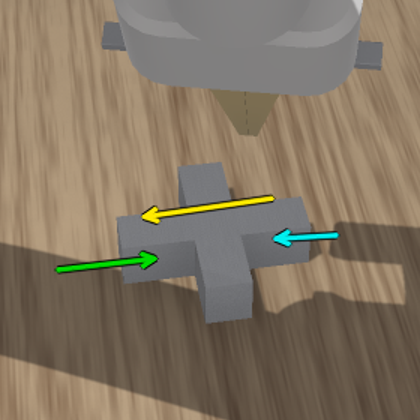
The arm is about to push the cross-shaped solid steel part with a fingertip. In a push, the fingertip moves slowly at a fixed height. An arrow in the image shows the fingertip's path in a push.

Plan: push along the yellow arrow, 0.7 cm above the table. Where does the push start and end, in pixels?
From [271, 198] to [144, 216]

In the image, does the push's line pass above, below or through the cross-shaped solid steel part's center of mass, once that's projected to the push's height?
Above it

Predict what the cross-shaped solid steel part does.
It slides, and turns counterclockwise by about 50° (seen from above).
